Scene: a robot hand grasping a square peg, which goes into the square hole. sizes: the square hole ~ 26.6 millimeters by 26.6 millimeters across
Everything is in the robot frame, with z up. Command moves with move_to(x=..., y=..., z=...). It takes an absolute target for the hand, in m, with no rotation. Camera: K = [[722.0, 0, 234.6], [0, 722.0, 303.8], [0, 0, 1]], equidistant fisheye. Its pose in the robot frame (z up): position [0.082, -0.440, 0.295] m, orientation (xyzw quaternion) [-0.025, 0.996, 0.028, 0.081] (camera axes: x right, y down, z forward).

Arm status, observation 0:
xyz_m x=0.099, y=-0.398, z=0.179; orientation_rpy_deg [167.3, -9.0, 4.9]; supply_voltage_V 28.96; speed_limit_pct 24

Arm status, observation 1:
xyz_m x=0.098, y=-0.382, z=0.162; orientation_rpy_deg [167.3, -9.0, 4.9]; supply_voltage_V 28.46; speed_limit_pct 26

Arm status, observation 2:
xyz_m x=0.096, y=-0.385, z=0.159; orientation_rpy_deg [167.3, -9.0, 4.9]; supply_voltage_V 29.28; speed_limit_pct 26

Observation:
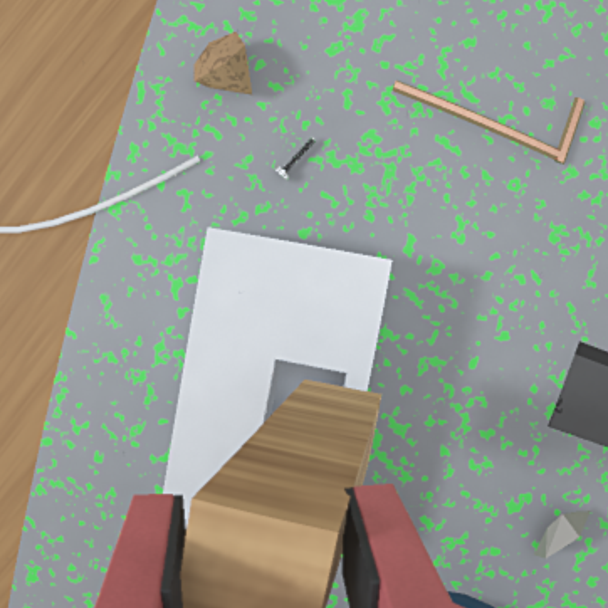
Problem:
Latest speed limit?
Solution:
26%
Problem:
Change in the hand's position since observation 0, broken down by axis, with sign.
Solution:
x=-0.003, y=0.013, z=-0.020
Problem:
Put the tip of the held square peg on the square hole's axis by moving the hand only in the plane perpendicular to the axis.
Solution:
move_to(x=0.108, y=-0.387, z=0.159)
